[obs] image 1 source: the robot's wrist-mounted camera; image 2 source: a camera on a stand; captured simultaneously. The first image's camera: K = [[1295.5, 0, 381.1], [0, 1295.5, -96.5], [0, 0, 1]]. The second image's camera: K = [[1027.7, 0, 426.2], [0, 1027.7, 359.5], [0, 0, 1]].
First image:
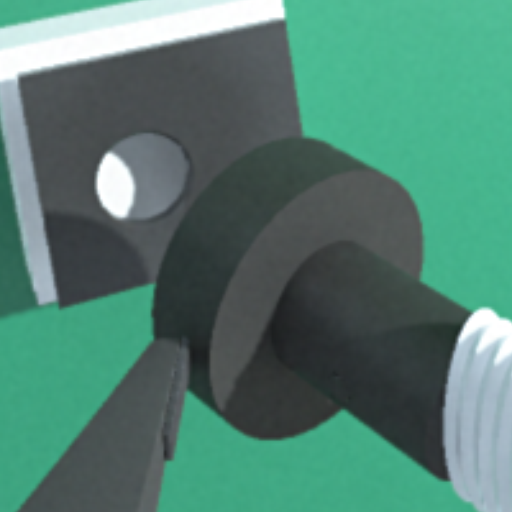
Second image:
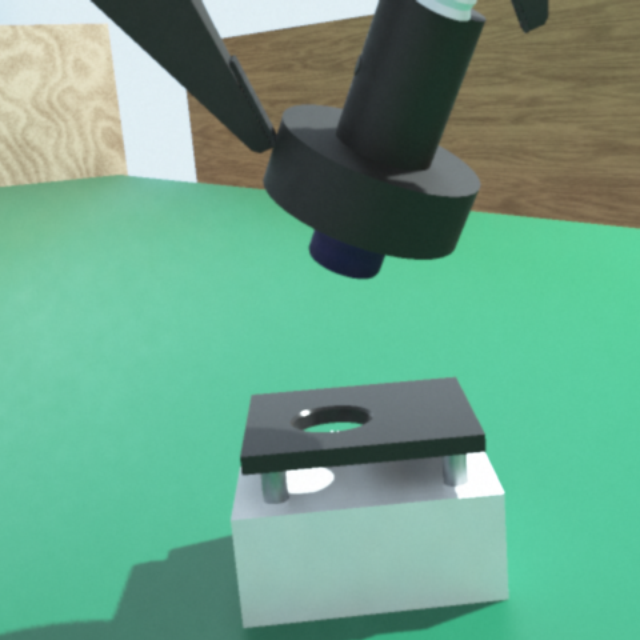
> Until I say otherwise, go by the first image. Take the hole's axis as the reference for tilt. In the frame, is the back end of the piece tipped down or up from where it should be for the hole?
down
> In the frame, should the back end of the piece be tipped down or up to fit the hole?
up
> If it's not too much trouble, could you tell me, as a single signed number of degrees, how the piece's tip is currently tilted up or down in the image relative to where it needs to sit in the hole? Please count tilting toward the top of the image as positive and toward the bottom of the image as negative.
+11°
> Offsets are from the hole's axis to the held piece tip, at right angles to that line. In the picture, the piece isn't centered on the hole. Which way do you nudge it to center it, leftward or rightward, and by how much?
Leftward, 4.9 mm
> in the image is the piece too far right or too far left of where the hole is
too far right
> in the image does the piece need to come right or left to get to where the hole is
left
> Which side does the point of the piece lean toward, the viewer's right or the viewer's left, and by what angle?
The viewer's left, 24°
